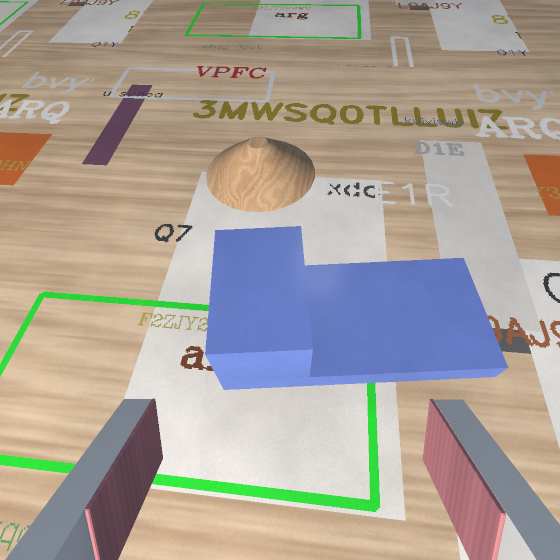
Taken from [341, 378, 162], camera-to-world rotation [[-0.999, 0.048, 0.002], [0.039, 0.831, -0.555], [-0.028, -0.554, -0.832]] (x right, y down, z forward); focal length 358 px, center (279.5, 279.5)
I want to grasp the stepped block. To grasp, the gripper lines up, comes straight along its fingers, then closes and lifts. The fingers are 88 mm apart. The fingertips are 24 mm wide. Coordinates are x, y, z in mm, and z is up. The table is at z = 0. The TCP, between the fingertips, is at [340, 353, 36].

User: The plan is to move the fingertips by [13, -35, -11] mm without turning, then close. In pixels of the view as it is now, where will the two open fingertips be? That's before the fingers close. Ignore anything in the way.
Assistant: [149, 345] and [362, 344]

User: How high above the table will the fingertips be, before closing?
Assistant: 25 mm

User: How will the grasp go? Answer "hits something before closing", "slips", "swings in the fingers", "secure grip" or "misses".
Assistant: secure grip

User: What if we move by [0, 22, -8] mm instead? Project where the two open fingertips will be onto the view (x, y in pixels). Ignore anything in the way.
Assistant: [156, 508] and [437, 511]

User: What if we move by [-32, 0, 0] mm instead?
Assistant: [255, 424] and [523, 425]
